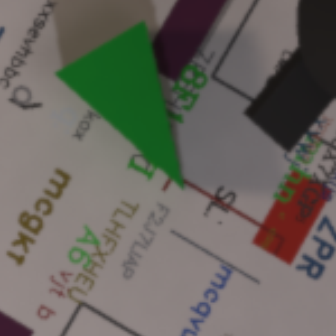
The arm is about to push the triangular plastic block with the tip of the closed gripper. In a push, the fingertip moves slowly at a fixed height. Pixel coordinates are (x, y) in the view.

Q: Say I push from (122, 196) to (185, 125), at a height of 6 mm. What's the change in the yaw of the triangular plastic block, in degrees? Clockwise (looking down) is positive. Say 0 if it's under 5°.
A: -39
